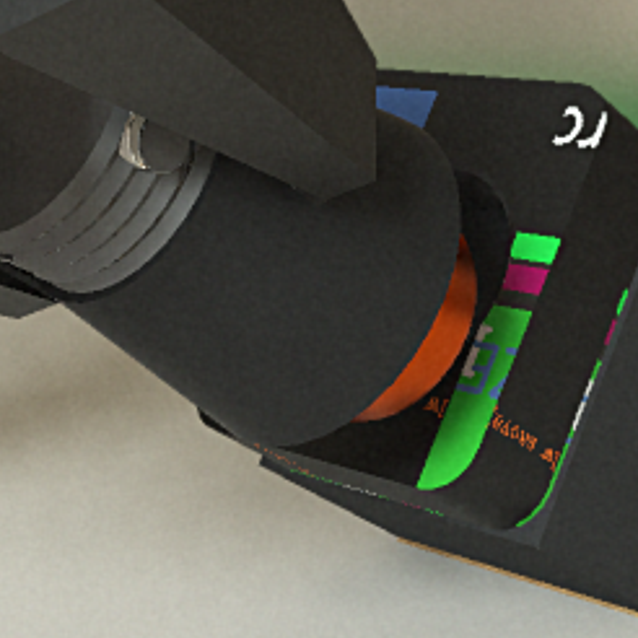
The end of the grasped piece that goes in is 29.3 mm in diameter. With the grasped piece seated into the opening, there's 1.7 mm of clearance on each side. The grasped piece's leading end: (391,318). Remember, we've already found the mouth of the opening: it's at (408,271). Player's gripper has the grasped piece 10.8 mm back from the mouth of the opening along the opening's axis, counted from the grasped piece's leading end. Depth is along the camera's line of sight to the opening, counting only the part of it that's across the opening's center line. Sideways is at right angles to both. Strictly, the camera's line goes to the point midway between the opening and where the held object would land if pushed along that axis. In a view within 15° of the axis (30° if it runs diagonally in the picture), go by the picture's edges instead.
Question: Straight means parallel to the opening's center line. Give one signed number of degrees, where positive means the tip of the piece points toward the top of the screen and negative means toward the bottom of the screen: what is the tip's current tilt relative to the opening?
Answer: 2

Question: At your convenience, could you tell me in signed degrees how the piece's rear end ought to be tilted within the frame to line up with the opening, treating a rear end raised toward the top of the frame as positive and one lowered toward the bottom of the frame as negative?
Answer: +2°

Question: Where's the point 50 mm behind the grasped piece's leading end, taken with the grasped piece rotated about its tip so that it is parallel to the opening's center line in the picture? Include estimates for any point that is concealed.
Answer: (120,142)

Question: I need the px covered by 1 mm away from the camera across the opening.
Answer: 5.0

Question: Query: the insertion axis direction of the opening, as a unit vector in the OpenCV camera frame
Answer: [0.60, 0.38, 0.70]

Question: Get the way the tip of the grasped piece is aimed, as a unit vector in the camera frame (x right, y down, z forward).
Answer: [0.64, 0.36, 0.67]

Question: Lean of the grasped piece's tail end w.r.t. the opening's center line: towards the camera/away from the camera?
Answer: away

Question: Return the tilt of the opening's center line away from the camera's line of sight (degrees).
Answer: 46°

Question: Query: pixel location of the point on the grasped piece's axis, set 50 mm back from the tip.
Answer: (103,151)

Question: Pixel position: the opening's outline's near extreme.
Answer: (479,318)

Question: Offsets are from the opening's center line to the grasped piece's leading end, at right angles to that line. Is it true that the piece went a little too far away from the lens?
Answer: No

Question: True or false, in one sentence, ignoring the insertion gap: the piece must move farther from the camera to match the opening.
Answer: True, it must move farther from the camera.
